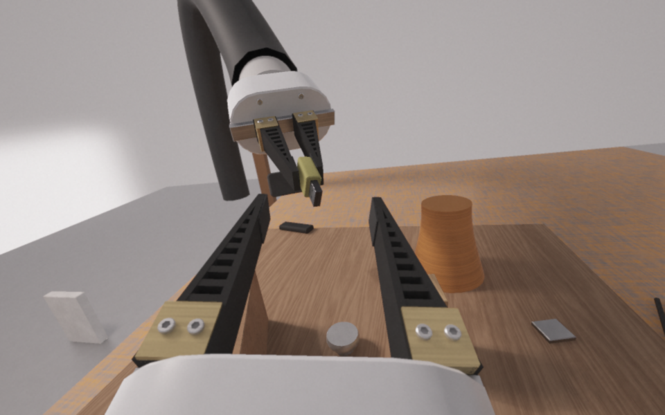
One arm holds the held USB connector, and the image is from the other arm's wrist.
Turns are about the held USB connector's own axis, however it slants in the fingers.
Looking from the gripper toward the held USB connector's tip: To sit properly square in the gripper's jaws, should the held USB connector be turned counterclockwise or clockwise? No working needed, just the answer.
Clockwise
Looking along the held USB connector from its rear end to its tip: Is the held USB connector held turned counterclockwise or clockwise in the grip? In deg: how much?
Counterclockwise, 10°
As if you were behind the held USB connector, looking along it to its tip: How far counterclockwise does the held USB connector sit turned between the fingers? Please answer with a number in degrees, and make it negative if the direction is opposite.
10
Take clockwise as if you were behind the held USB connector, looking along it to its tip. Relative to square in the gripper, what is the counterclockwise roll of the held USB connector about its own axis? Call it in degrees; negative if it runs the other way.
10
